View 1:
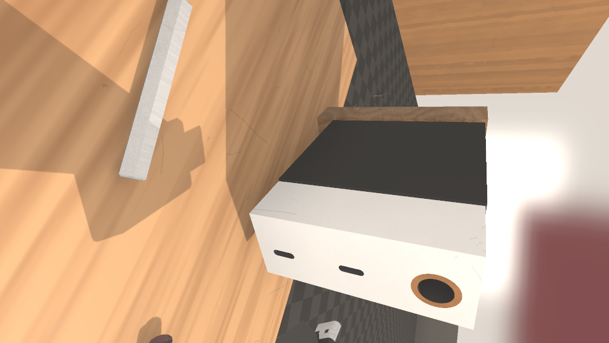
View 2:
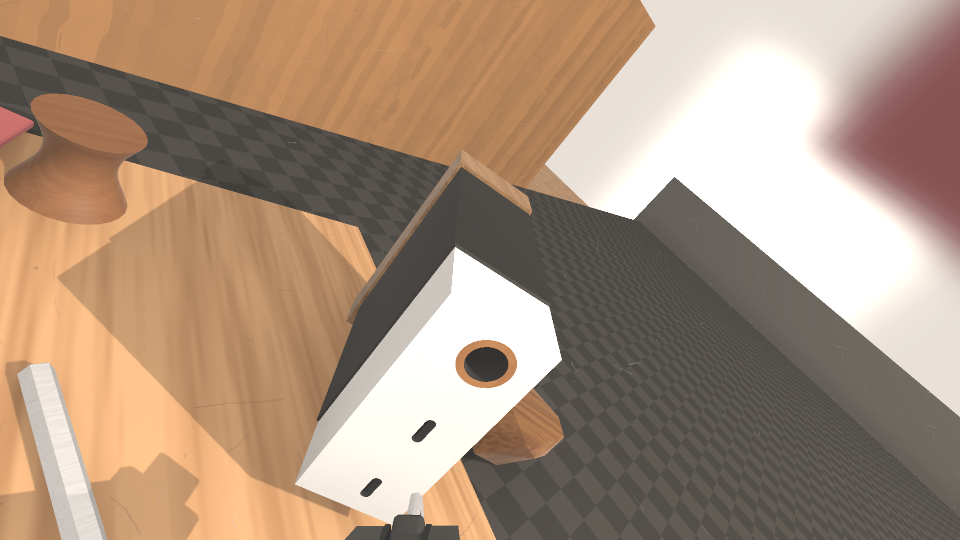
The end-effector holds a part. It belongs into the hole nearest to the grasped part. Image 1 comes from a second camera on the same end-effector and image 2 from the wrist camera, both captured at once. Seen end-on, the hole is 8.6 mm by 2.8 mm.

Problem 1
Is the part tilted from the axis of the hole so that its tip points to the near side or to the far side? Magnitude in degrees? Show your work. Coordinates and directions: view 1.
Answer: If it were straight, the part would be seen about 62° from end-on
It's seen about 58° from end-on
Its tail end leans 62 - 58 = 4° to the near side, so its tip points to the far side
Final answer: far side, 4°
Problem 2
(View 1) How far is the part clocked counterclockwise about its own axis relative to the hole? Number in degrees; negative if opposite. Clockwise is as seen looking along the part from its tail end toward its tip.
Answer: 36
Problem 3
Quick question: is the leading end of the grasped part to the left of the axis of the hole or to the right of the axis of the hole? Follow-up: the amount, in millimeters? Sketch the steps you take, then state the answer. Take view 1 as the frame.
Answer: Tip at x=329, y=324, hole at x=351, y=270
Gap along the axis ≈ 19.5 mm
Pushed straight in, it lands at x=351, y=272
Its miss has a component of 0.9 px right
Scale that way ≈ 3.2 px/mm
Offset = 0.9 / 3.2 = 0.3 mm
Final answer: right, 0.3 mm
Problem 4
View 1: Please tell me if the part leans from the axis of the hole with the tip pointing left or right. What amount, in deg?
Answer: right, 1°
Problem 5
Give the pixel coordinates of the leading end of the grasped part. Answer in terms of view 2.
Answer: x=417, y=505
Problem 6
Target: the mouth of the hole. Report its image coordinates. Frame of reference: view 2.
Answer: x=423, y=431
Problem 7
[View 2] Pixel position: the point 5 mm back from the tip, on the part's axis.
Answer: x=413, y=528
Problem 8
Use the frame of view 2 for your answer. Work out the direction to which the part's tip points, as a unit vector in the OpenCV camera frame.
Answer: [0.05, -0.45, 0.89]
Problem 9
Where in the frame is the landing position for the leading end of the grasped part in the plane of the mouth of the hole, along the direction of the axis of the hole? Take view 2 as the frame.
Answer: x=426, y=432
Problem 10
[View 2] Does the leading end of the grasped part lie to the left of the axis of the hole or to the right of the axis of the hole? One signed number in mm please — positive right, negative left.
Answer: 0.6
